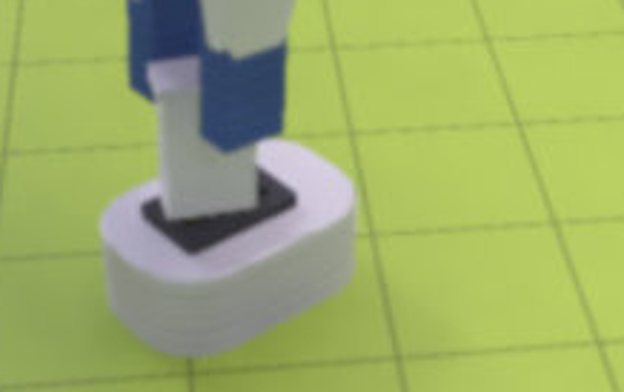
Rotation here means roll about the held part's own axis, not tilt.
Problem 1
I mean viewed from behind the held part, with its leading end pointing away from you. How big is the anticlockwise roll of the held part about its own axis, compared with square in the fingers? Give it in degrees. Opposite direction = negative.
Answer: -24
